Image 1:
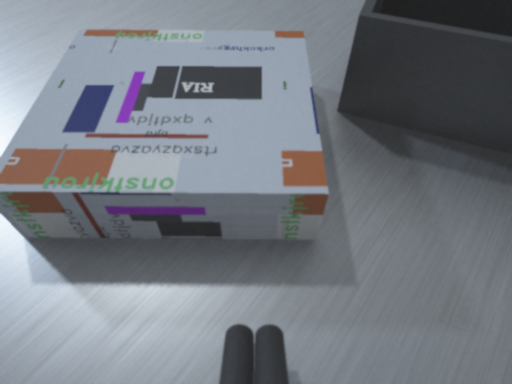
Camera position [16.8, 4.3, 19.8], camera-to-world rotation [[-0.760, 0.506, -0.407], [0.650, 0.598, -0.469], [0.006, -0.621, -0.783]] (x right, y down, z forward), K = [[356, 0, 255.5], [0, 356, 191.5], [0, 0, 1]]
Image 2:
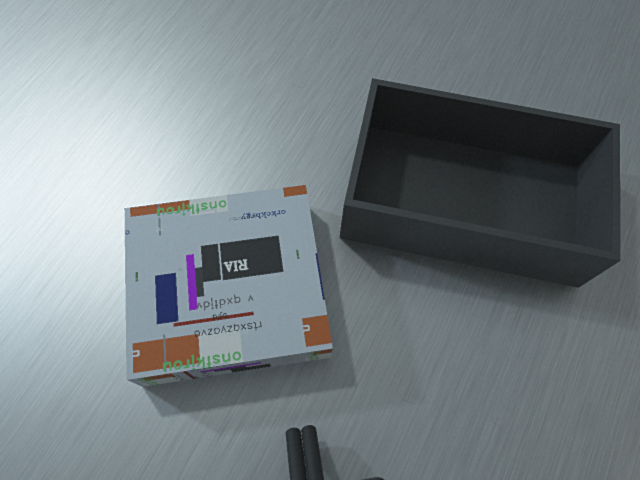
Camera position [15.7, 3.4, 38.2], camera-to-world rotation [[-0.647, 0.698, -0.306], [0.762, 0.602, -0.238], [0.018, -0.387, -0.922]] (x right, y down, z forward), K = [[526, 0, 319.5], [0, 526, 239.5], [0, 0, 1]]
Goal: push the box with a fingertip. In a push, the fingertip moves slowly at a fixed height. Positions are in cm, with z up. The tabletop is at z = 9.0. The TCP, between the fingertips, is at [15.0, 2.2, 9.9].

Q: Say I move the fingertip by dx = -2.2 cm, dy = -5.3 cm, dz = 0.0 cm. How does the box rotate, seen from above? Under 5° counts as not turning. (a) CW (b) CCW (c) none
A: c
